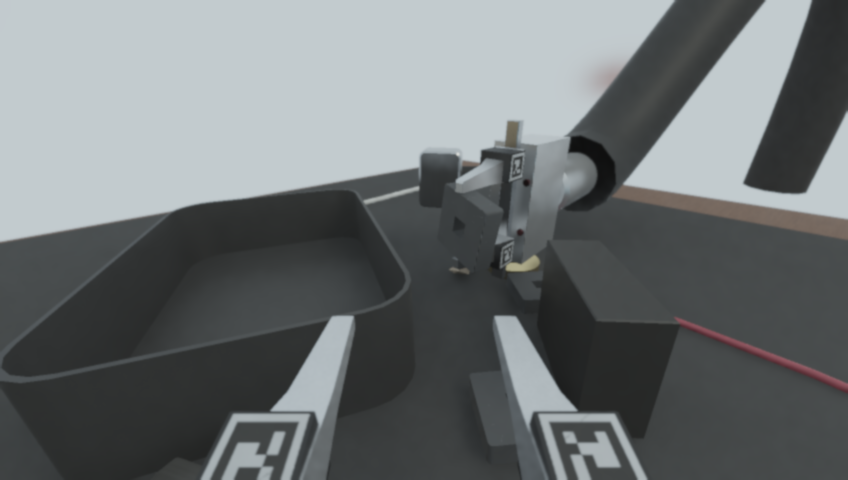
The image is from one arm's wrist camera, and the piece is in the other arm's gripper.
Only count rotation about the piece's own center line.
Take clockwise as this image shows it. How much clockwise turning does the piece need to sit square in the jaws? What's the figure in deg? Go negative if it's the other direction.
-10.6
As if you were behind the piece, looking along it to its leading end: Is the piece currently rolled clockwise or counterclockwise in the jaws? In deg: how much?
10.6 degrees counterclockwise
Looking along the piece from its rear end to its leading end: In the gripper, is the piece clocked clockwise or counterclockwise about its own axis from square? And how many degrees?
10.6 degrees counterclockwise
